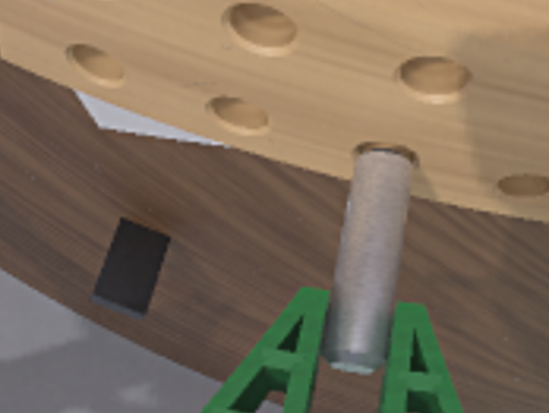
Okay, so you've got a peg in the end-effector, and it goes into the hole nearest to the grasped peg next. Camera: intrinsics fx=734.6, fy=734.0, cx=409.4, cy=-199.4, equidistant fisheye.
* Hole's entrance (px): (385, 158)
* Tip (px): (385, 156)
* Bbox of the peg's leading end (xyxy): [367, 147, 404, 165]
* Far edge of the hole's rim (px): (383, 172)
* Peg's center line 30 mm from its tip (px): (357, 330)
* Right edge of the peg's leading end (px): (404, 159)
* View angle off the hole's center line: 61 degrees
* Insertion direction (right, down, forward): [0.11, -0.53, 0.84]

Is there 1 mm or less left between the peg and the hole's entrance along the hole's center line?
Yes
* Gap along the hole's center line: 0.2 mm
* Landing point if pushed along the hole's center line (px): (385, 155)
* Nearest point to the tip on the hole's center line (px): (385, 160)
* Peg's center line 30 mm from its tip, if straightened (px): (357, 328)
